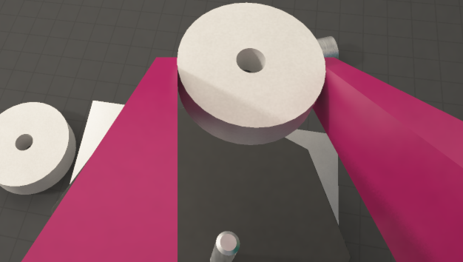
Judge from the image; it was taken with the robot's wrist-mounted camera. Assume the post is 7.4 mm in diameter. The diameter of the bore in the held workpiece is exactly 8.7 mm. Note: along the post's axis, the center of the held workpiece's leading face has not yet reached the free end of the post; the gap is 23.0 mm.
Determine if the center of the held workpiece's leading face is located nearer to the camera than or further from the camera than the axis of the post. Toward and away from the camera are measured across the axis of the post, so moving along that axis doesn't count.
Further
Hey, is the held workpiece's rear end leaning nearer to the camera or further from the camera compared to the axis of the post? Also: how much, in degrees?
0.0 degrees
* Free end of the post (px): (228,242)
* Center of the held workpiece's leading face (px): (245,81)
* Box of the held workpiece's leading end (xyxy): [177, 26, 314, 145]
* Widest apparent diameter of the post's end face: 17 px
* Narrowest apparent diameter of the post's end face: 16 px
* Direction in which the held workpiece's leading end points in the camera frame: [0.00, 0.50, 0.87]
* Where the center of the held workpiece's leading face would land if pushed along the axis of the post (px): (237,114)
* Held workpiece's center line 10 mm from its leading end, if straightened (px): (249,64)
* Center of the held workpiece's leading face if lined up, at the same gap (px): (236,224)
